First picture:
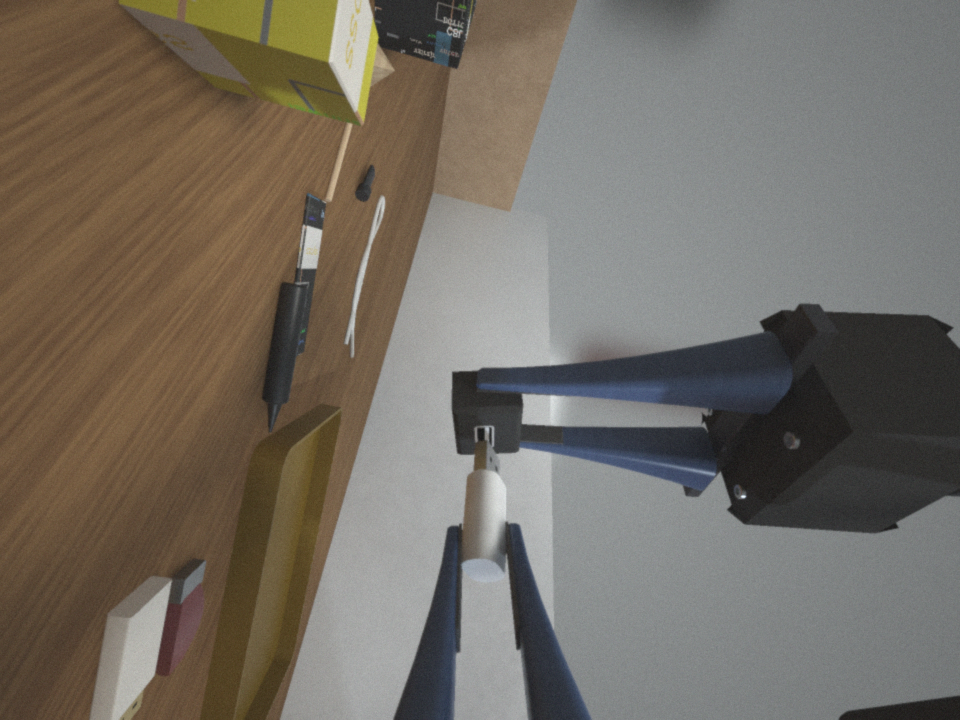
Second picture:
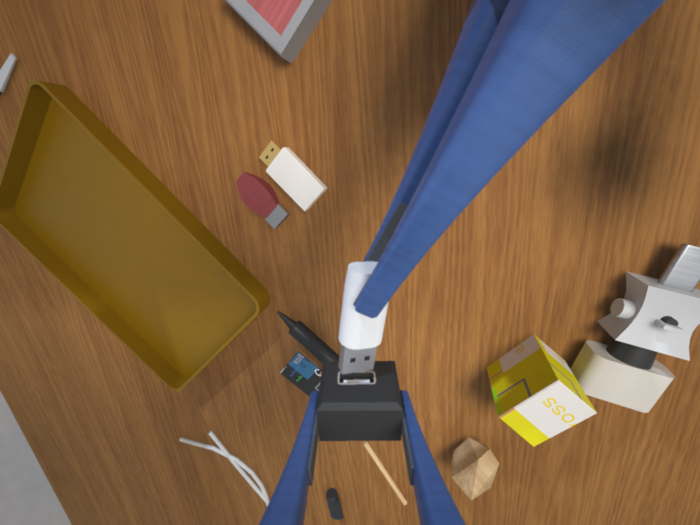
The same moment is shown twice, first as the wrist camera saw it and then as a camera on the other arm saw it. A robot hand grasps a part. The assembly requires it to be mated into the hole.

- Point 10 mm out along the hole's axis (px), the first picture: x=485, y=463
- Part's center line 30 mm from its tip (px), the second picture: x=366, y=293
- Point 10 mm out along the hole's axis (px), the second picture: x=356, y=356
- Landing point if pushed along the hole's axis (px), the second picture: x=356, y=379
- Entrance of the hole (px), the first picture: x=484, y=437
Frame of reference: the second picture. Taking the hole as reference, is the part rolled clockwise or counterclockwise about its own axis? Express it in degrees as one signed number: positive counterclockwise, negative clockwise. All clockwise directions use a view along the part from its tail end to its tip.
20
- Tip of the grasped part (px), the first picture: x=487, y=451
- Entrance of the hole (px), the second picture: x=356, y=377
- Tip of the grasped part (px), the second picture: x=355, y=368
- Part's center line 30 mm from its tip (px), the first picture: x=484, y=538
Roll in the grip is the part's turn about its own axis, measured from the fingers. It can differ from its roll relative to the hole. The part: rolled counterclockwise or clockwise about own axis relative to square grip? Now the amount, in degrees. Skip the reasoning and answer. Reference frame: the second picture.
Counterclockwise, 20°
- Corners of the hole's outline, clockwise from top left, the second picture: x=339, y=372, x=373, y=372, x=374, y=382, x=339, y=383
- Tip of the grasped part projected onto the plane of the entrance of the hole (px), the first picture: x=487, y=437
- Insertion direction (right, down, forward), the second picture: [0.03, 0.90, 0.43]
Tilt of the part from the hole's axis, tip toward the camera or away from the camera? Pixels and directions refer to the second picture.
Toward
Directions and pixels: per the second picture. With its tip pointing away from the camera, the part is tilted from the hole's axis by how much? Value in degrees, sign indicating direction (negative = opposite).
-4
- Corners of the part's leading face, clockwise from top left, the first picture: x=474, y=441, x=487, y=439, x=500, y=460, x=487, y=462
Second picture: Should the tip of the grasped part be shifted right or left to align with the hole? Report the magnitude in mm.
0 mm
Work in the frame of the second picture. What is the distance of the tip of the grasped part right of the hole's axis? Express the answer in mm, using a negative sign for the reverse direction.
0
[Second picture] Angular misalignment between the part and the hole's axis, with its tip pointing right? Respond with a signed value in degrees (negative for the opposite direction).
-8
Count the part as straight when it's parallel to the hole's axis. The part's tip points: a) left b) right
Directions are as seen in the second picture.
a
